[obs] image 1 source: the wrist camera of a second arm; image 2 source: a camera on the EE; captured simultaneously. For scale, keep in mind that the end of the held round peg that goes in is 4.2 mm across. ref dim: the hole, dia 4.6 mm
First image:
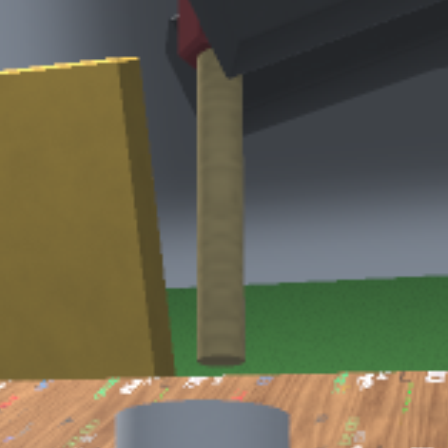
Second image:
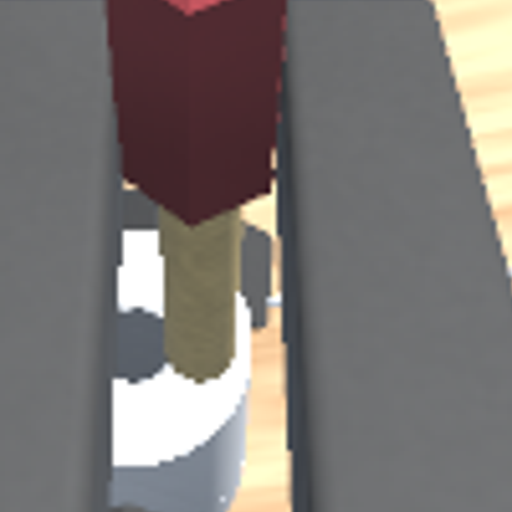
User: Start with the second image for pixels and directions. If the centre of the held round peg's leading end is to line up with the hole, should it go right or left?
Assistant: left
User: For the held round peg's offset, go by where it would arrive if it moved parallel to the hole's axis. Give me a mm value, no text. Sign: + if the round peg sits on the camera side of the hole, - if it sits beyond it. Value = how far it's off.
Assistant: 2.3
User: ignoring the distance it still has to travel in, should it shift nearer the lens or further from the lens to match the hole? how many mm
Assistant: further from the lens, 2.3 mm
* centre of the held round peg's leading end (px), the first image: (221, 361)
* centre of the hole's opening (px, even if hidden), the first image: (202, 417)
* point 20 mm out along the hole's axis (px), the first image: (202, 192)
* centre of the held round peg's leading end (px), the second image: (200, 346)
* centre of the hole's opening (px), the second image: (135, 343)
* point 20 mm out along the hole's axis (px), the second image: (125, 225)
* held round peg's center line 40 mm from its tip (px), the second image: (200, 47)
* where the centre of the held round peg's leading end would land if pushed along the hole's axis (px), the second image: (200, 376)
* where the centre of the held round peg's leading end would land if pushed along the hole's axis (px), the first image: (221, 427)
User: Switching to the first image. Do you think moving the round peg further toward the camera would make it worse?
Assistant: No
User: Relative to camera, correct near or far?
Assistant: Near
